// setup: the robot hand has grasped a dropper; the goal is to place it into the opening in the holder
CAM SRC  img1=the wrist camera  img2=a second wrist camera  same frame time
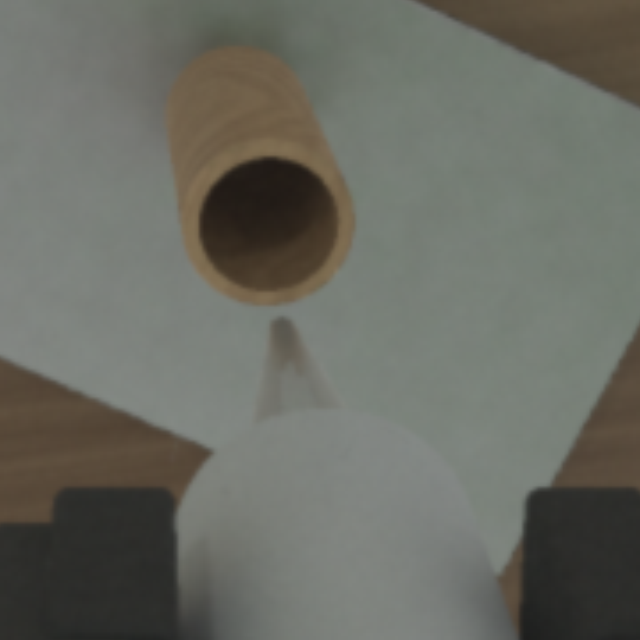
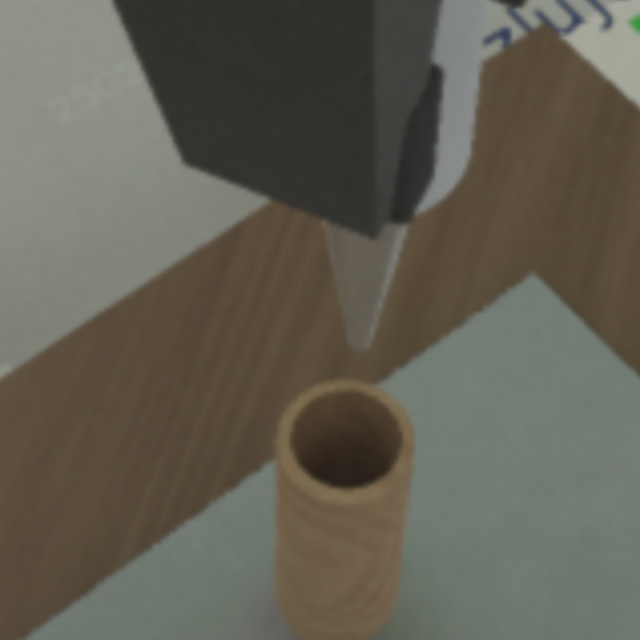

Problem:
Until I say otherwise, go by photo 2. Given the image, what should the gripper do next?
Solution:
Move the dropper 0.0007 m left and 0.0013 m away from the camera. Then guide it straight in.
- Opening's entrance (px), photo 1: (268, 224)
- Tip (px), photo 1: (282, 330)
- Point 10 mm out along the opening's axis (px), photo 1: (279, 260)
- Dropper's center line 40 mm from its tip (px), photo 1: (328, 573)
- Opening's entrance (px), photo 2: (346, 439)
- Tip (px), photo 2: (359, 340)
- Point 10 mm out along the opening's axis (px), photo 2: (349, 395)
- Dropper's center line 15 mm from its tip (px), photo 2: (363, 265)
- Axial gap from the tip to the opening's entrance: 0.0238 m
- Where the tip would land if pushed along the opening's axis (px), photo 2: (351, 450)
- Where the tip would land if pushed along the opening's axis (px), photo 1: (257, 236)
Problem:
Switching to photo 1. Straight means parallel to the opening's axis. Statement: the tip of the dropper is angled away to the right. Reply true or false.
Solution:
true
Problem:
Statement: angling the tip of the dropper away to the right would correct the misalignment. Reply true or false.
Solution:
false
